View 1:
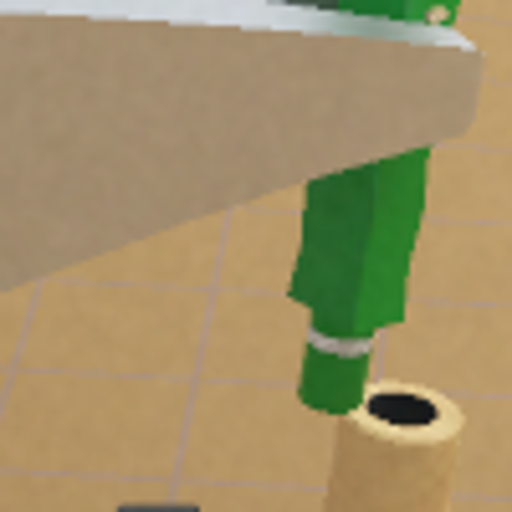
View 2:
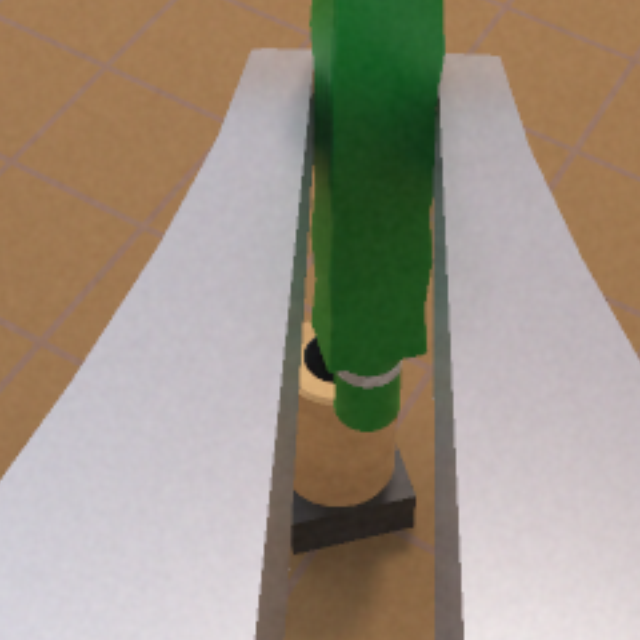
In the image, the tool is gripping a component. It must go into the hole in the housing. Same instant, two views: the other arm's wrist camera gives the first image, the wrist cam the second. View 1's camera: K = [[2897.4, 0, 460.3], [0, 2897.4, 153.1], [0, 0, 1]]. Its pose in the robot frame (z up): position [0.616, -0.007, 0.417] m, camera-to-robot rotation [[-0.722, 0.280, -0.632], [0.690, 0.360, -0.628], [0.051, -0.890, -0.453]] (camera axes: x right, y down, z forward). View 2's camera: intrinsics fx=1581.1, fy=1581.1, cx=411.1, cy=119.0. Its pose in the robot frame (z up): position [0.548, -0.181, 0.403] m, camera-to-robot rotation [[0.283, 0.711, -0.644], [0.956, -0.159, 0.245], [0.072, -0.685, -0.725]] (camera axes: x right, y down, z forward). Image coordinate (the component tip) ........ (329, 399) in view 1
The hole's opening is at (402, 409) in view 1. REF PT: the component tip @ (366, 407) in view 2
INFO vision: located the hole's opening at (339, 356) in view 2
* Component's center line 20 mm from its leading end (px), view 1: (368, 175)
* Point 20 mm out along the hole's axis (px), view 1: (434, 192)
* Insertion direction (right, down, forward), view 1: [-0.14, 0.92, 0.37]
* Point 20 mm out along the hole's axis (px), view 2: (341, 187)
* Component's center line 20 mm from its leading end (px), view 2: (371, 227)
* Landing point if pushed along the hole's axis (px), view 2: (366, 432)
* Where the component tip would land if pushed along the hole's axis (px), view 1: (325, 433)
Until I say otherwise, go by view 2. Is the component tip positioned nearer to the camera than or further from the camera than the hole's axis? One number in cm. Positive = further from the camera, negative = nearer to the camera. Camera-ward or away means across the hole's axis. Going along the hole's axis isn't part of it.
-0.84
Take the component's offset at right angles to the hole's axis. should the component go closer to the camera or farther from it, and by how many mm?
farther from the camera, 8.4 mm
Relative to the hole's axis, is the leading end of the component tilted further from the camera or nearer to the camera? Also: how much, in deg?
2 deg nearer
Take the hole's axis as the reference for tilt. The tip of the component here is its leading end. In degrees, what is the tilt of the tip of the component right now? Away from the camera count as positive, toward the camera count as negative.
-2°
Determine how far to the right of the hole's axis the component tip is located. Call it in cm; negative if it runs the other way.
0.24
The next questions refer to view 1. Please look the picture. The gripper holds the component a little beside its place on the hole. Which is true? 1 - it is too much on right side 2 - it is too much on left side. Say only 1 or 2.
2
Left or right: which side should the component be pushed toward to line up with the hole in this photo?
right
